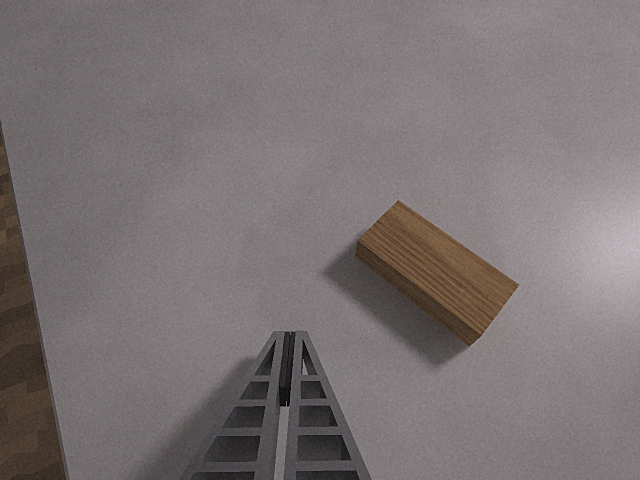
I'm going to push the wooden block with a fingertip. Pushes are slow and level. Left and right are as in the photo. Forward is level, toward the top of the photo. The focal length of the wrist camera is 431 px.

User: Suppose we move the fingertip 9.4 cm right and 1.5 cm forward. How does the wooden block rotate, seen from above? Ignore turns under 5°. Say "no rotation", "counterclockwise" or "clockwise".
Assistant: counterclockwise
